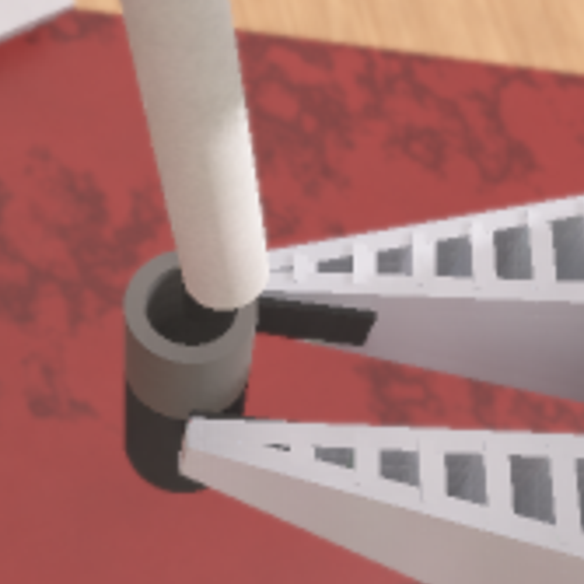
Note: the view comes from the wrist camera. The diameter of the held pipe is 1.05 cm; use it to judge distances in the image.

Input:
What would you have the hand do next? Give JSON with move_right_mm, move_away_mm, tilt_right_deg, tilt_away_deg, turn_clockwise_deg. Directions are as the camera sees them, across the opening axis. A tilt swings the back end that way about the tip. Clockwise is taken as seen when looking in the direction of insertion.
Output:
{"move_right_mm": -4.0, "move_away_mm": 1.5, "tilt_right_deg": 9, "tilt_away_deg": 0, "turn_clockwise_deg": 0}
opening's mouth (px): (191, 304)
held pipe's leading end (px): (226, 272)
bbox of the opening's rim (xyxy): [144, 265, 237, 345]
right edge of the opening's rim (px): (237, 308)
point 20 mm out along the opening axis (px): (197, 215)
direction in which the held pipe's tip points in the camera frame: [0.13, 0.61, 0.78]
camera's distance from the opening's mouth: 19.7 cm
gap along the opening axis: 10.5 mm
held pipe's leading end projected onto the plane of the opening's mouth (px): (221, 317)
